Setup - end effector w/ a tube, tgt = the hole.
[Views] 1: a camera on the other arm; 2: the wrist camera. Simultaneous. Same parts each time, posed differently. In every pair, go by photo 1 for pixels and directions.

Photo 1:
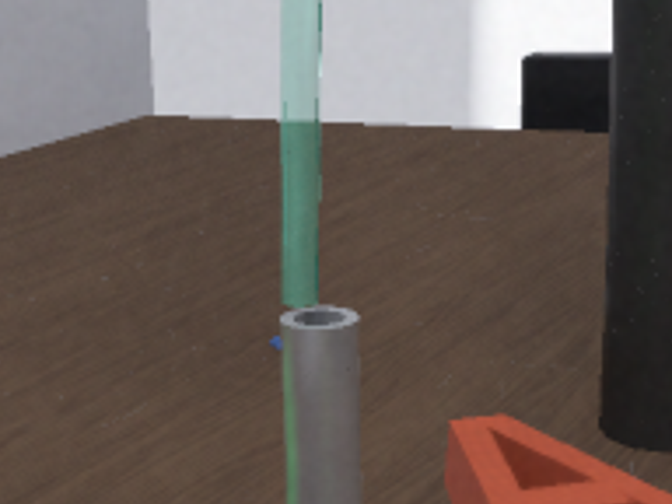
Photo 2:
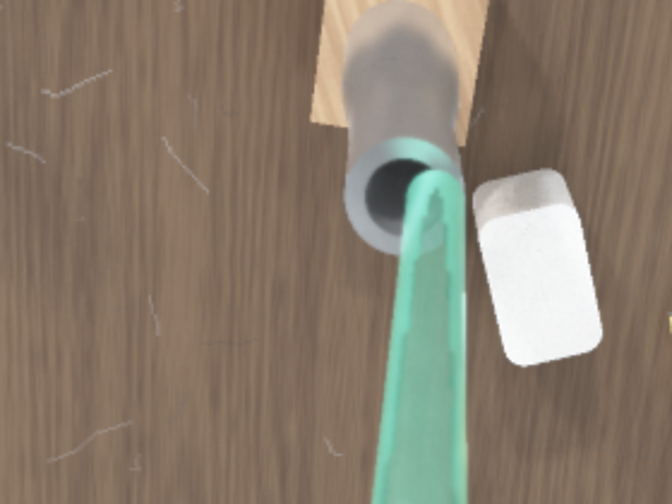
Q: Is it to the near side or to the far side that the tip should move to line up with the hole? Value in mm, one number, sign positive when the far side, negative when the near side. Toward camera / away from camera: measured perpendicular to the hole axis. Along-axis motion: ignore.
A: -0.7
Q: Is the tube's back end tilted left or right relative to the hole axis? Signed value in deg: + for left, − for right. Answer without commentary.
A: -2
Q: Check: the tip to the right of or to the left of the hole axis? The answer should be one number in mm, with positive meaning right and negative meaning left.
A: -3.7
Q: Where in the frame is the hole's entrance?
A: (319, 317)
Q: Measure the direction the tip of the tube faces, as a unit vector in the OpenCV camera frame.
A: [0.03, 0.93, 0.36]

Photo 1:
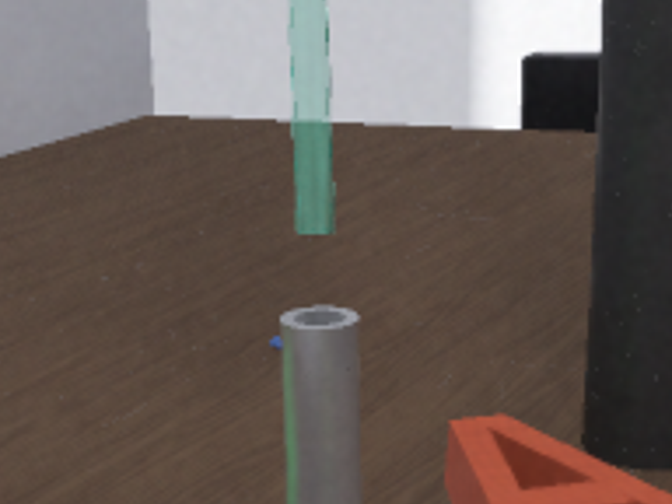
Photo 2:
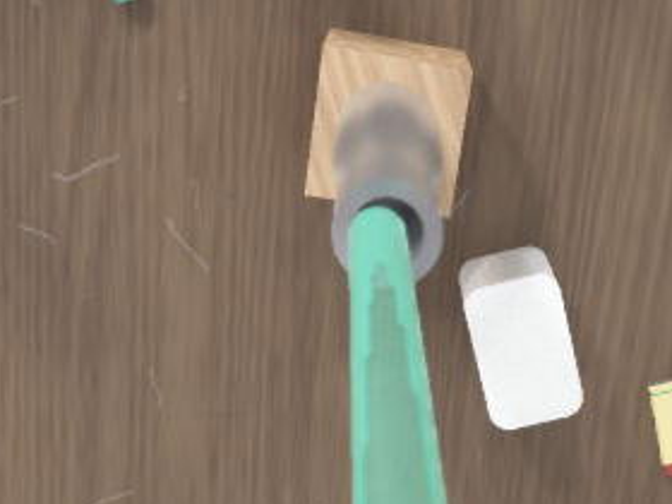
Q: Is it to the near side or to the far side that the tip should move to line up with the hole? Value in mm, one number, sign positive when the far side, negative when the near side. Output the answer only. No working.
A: 3.6
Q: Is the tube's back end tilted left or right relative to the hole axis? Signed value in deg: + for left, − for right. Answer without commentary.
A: 1
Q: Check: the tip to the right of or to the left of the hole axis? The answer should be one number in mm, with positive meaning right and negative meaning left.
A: -0.3
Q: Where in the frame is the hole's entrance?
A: (319, 317)
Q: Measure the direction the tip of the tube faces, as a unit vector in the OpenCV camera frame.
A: [0.07, 0.95, 0.30]

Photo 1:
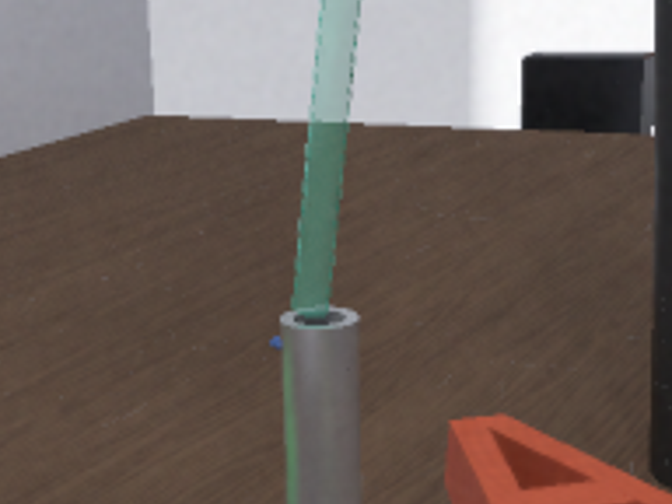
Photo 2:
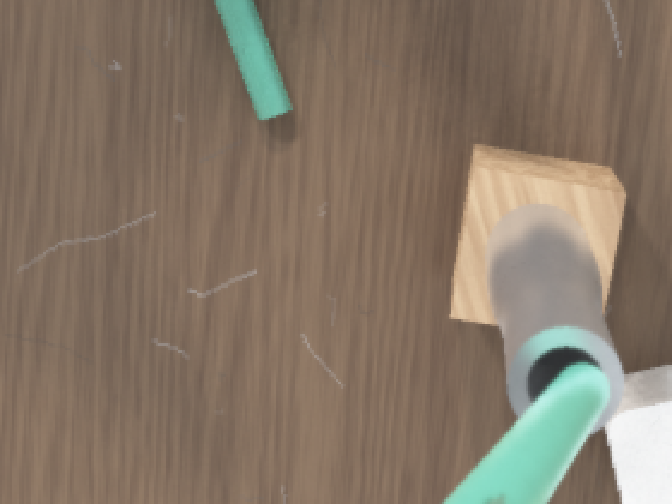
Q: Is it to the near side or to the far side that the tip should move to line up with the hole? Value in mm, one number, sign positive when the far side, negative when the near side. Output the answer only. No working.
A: -1.3
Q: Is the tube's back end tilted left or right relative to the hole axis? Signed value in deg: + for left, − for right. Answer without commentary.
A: -6
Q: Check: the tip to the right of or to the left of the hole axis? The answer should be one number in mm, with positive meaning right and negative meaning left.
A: -1.7
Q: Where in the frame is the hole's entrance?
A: (319, 317)
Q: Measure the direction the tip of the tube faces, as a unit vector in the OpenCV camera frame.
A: [-0.03, 0.86, 0.50]

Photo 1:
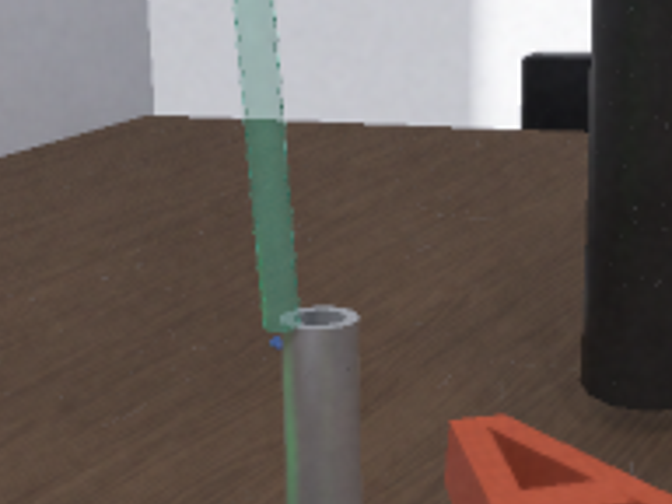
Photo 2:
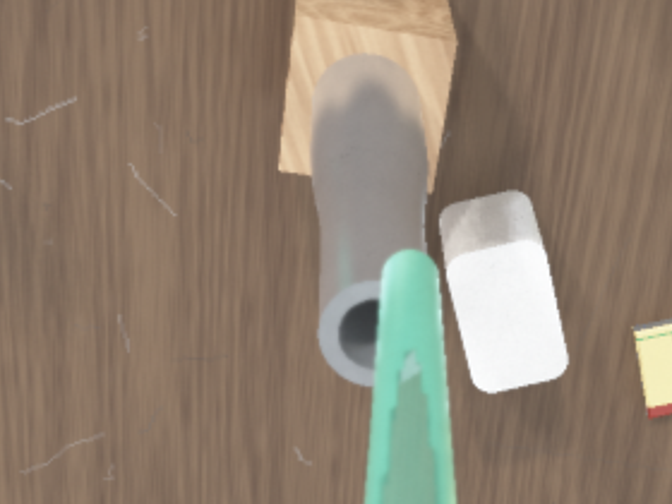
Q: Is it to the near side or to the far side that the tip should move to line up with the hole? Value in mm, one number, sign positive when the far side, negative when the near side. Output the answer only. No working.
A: 5.8
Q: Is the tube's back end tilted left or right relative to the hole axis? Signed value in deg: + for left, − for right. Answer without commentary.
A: 3
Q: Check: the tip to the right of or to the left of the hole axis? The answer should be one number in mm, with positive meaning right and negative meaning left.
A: -7.1
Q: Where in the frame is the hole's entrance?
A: (319, 317)
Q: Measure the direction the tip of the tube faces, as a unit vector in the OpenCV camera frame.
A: [0.12, 0.85, 0.51]

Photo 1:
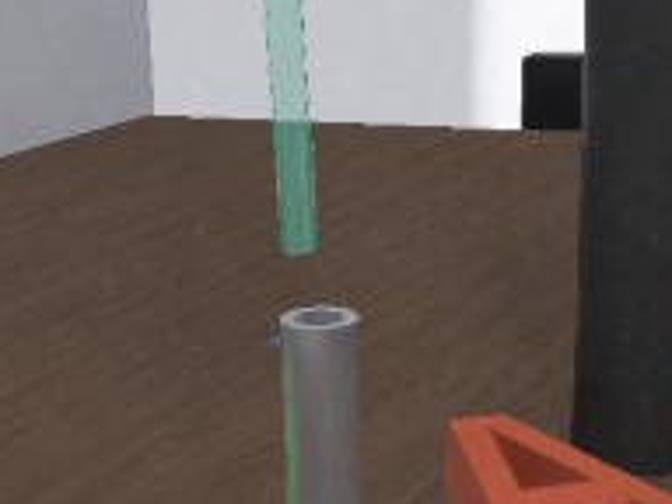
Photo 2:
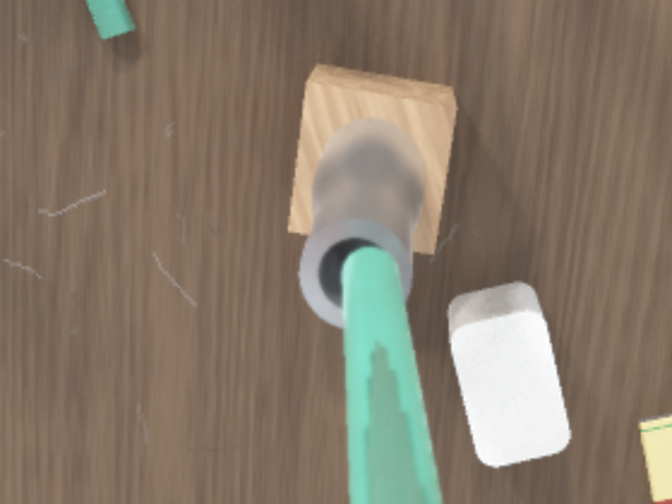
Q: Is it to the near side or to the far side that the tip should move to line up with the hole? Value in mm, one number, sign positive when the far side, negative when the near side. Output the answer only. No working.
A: 1.8
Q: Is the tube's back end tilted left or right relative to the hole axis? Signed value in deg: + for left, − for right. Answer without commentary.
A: 2
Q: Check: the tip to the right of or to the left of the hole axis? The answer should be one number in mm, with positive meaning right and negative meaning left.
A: -3.3
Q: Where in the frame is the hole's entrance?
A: (319, 317)
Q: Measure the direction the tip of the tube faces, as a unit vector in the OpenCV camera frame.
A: [0.10, 0.94, 0.31]

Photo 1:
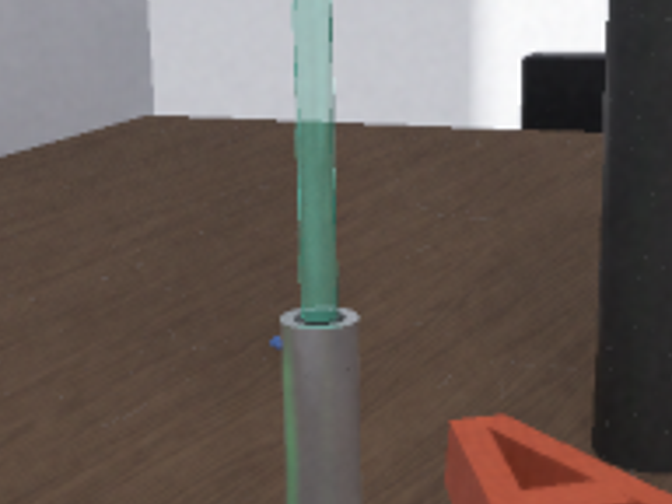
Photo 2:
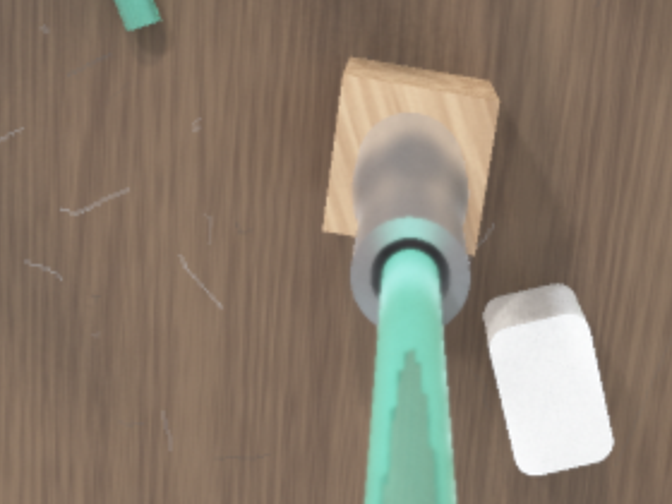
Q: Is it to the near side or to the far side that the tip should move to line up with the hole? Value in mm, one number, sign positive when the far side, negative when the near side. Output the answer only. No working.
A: 0.0
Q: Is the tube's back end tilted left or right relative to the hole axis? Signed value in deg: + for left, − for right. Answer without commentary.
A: 0
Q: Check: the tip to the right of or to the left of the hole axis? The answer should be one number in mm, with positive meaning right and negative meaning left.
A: 0.0
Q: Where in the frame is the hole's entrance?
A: (319, 317)
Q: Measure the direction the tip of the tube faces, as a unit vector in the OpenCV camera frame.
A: [0.06, 0.94, 0.34]
